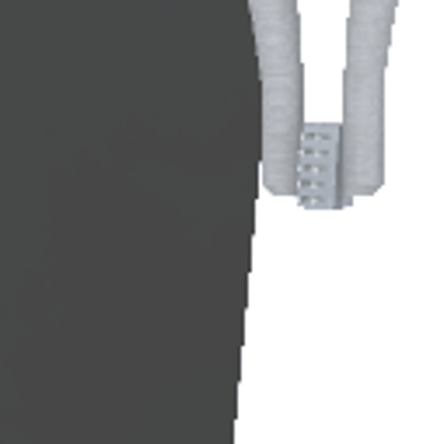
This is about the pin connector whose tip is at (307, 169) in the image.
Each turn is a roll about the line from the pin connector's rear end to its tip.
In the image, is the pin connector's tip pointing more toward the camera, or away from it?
Toward
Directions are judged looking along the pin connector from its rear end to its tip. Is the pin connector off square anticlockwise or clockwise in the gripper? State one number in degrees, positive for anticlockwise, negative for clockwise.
5
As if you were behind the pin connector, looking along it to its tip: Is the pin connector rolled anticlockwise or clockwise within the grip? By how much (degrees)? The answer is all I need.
5° anticlockwise
